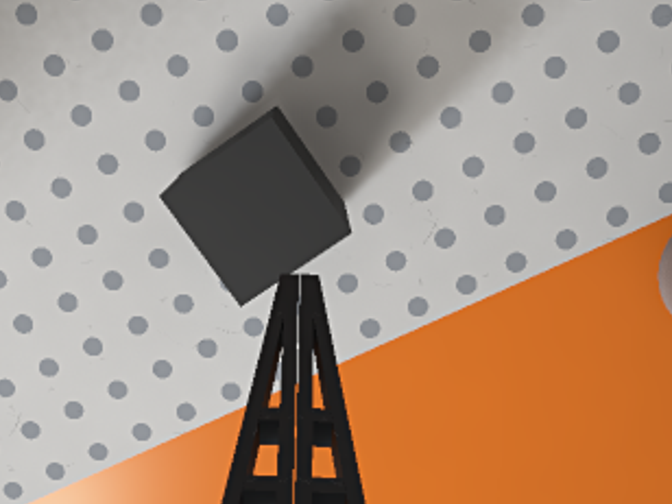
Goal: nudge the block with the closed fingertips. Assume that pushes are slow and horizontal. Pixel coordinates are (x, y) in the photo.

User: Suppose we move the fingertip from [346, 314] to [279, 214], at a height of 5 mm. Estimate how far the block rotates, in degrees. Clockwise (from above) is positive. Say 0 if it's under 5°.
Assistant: 0
